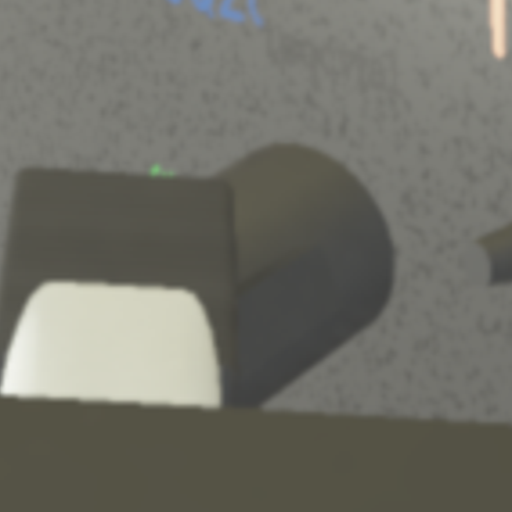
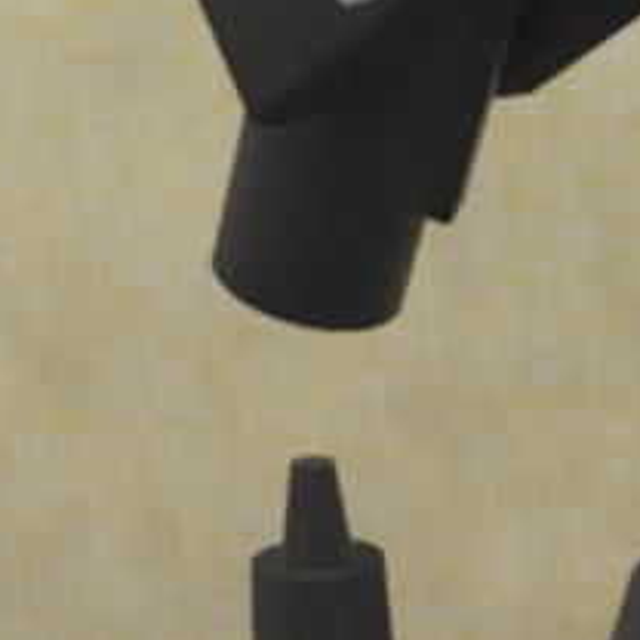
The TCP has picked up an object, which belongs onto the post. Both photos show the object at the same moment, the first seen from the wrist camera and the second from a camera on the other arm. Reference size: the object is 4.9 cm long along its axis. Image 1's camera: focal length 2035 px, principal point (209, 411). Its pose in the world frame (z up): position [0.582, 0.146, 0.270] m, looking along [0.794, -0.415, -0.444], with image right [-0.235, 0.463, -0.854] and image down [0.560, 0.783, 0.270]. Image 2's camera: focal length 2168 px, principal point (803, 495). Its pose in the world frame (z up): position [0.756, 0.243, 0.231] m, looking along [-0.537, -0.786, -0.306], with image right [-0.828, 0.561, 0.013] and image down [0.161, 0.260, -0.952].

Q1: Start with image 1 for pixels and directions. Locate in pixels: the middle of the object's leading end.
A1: (308, 240)

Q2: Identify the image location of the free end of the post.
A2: (476, 264)

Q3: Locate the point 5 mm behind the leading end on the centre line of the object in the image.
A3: (269, 266)

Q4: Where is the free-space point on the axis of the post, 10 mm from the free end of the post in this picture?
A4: (369, 296)

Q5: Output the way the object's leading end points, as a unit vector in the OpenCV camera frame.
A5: [0.60, -0.44, 0.67]

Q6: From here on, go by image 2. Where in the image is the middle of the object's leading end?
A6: (307, 284)

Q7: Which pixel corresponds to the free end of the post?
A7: (312, 461)

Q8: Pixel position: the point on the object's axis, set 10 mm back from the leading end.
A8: (334, 174)

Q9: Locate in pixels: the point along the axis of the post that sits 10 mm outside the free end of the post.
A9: (305, 341)

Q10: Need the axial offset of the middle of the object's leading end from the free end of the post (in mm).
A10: 13.5

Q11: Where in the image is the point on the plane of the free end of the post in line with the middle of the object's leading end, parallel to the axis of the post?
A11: (316, 443)

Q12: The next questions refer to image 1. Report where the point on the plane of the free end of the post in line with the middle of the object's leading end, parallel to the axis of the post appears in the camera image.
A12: (454, 199)

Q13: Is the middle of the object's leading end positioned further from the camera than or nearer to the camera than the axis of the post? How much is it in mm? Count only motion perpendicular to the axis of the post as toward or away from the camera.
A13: 0.5 mm further

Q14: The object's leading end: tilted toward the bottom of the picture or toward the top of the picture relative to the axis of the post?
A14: up

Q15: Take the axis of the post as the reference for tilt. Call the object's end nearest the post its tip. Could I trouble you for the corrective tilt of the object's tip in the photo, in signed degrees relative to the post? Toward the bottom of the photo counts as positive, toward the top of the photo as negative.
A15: +13°

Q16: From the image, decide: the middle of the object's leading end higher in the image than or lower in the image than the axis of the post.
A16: higher

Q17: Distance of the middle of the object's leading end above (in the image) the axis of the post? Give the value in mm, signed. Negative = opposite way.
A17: 5.3

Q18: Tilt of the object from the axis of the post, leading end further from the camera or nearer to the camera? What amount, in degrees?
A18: 18 degrees further
